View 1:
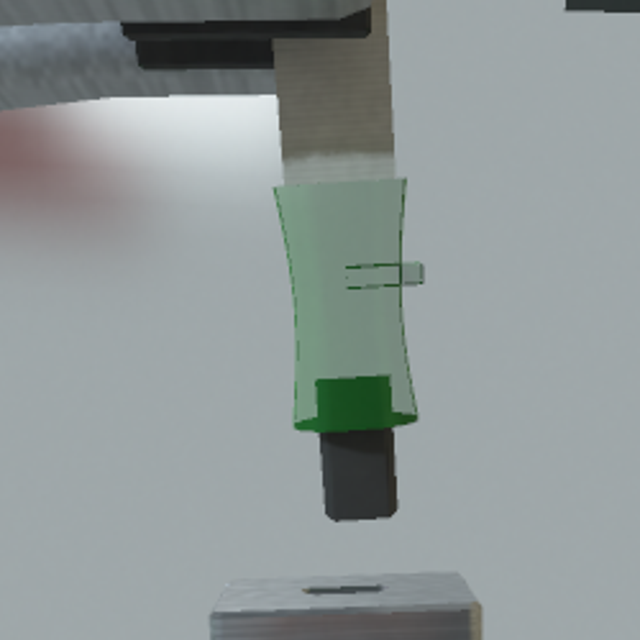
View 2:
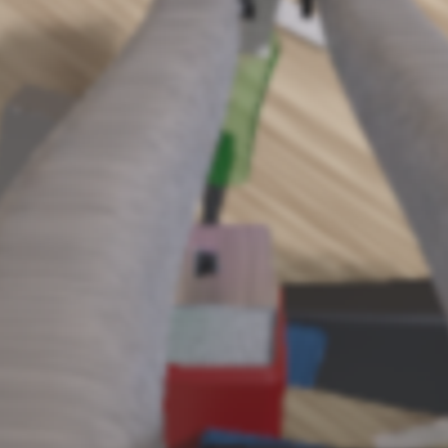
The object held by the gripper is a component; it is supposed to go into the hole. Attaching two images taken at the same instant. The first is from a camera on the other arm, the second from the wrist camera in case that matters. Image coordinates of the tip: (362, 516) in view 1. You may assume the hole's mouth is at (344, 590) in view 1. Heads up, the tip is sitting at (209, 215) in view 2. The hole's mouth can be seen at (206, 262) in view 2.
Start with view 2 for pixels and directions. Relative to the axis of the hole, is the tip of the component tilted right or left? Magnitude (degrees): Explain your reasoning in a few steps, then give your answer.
Tip at (209, 215)
20 mm back along its center line: (245, 64)
If it were straight, that would be at (216, 58)
The difference has a component of 29.5 px right
At about 9.44 px/mm, that's 29.5 / 9.44 = 3.1 mm
Its back end leans asin(3.1 / 20) = 9° that way, so its tip points left
Answer: Left, 9°
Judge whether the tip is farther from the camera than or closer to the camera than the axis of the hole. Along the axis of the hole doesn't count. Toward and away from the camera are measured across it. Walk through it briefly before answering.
View 2: tip at (209, 215), hole at (206, 262)
View 1: tip at (362, 516), hole at (344, 590)
Let g be the gap along the axis, d the offset away from view 2's camera, and s the offset to the right in view 2
s ≈ 0.1 mm
In view 2 it looks 5.3 mm out along the axis: 0.84 g + 0.54 d = 5.3
In view 1 it looks 1.4 mm across the axis (right is positive): 1.0 d - 0.02 s = 1.4
Solving: g = 5.4 mm, d = 1.4 mm
Answer: Farther
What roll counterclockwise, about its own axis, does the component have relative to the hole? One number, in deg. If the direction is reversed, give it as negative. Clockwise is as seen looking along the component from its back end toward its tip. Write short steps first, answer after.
Across its tip, its midline runs from (200, 214) to (218, 217)
Matched to the hole, that would run from (200, 214) to (218, 217)
So it's rolled about 0°
Answer: 0
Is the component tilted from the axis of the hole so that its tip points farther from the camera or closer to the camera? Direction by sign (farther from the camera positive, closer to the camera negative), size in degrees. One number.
2
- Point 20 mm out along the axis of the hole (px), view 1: (334, 310)
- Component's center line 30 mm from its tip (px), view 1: (332, 68)
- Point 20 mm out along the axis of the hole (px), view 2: (212, 108)
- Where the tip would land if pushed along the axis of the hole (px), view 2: (207, 255)
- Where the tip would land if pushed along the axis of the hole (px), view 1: (364, 589)
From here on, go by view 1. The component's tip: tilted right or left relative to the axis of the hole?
Right
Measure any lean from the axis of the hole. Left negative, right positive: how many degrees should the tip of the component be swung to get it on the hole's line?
-2°
